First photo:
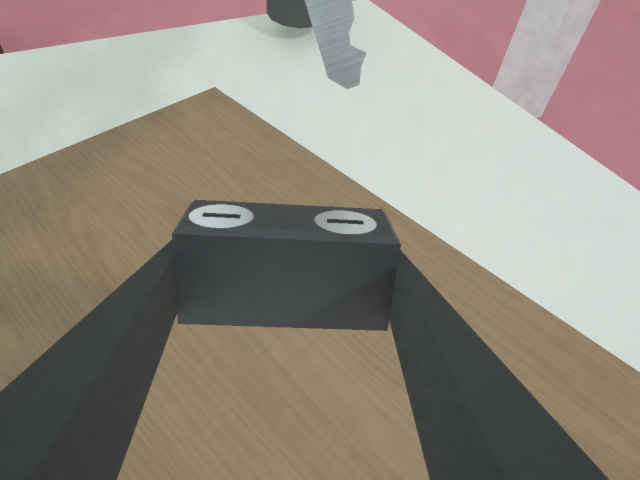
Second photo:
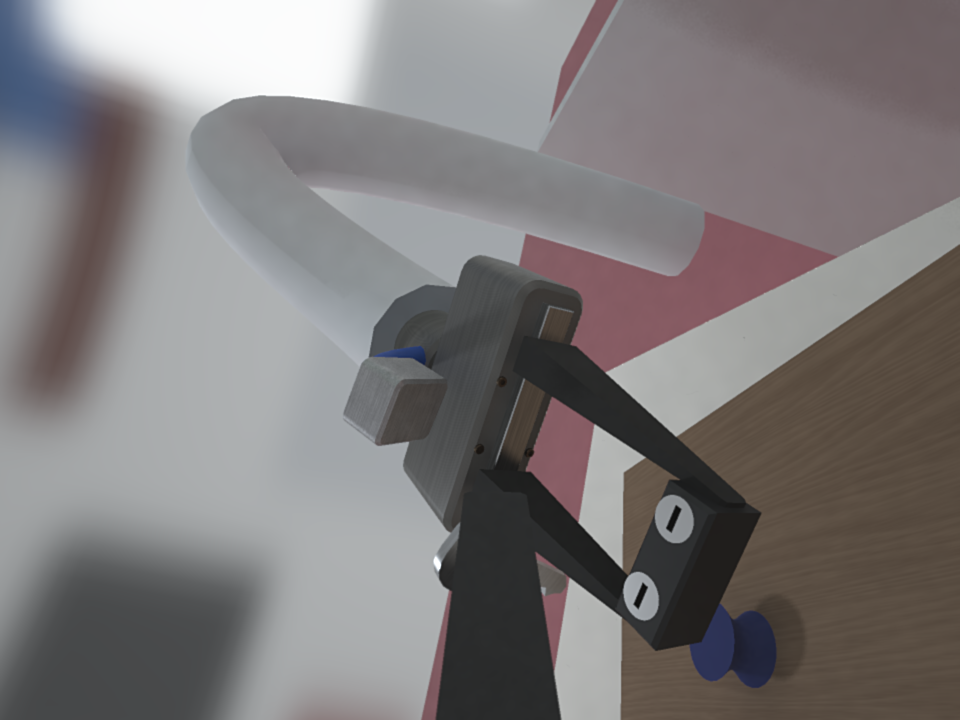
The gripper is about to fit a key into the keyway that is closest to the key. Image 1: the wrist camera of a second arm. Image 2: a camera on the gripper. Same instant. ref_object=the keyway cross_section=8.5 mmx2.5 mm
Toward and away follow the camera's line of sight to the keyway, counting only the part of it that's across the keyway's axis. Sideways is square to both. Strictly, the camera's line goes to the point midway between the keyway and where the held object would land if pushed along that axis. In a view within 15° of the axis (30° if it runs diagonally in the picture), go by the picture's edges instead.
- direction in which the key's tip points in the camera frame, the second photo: [0.66, 0.47, 0.58]
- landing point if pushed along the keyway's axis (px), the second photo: (631, 580)
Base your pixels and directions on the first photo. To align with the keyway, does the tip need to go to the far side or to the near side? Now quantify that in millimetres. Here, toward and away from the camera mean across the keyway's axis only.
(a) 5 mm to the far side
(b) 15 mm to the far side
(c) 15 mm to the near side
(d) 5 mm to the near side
a
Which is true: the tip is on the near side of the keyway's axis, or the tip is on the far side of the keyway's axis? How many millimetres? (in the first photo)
5 mm to the near side
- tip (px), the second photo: (561, 587)
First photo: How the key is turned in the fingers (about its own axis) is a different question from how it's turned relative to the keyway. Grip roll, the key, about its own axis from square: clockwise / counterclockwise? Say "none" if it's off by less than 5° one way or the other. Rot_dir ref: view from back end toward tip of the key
none
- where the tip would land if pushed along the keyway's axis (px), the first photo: (339, 230)
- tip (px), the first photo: (352, 86)
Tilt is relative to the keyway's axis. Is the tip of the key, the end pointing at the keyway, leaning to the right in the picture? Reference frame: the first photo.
Yes
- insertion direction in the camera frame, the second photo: [0.83, 0.14, 0.54]
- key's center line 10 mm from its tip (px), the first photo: (337, 32)
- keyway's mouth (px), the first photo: (345, 221)
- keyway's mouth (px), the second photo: (640, 595)
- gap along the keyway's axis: 30 mm
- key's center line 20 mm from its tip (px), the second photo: (519, 568)
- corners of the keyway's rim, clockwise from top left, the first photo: (326, 218), (363, 220), (364, 224), (327, 222)
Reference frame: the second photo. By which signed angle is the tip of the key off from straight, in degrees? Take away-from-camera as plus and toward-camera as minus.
+14°
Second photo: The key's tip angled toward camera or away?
away
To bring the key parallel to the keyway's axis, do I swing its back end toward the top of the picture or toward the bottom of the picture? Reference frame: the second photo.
down
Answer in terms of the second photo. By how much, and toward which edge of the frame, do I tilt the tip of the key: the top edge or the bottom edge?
16° toward the top edge
